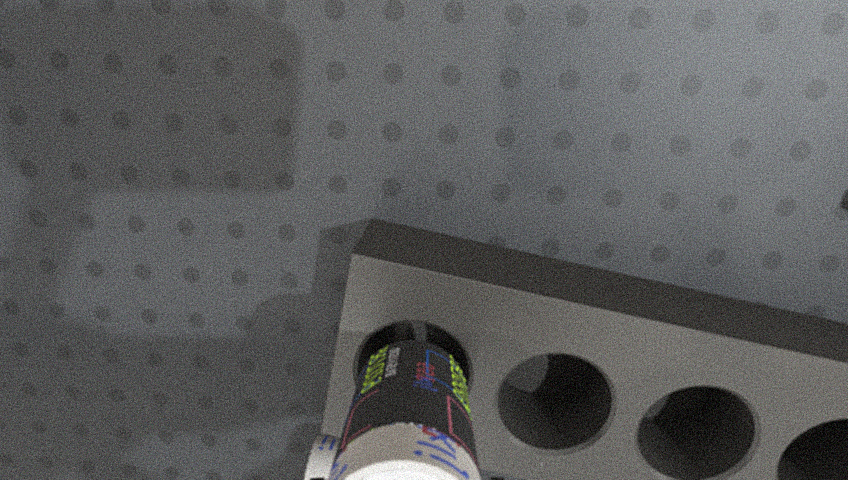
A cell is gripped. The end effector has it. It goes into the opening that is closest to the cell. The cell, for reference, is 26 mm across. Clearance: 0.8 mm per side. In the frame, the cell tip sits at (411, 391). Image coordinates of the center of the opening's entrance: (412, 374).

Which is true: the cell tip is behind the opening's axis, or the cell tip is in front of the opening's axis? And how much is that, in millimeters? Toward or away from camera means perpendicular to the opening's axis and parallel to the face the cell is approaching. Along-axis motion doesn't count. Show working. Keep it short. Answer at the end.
Tip at (411, 391), opening at (412, 374)
Gap along the axis ≈ 4.7 mm
Pushed straight in, it lands at (413, 380)
Its miss has a component of 6.3 px away from the viewer
Scale that way ≈ 3.53 px/mm
Offset = 6.3 / 3.53 = 1.8 mm
Answer: Behind, 1.8 mm
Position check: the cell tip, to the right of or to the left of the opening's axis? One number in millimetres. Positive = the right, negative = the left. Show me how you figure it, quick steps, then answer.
Tip at (411, 391), opening at (412, 374)
Gap along the axis ≈ 4.7 mm
Pushed straight in, it lands at (413, 380)
Its miss has a component of 2.1 px to the right
Scale that way ≈ 4.09 px/mm
Offset = 2.1 / 4.09 = 0.5 mm
Answer: 0.5
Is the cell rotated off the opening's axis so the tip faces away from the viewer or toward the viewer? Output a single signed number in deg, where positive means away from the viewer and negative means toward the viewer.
9
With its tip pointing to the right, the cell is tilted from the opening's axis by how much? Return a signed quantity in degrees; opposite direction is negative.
-2
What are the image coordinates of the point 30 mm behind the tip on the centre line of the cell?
(406, 464)
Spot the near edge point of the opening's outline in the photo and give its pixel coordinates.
(420, 324)
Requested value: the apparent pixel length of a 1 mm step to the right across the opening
4.1
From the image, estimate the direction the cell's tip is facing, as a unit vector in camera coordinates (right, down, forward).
[0.01, -0.17, 0.99]
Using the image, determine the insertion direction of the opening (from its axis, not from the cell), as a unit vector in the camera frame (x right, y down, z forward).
[0.07, -0.32, 0.95]
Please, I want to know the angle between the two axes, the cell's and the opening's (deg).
10 degrees
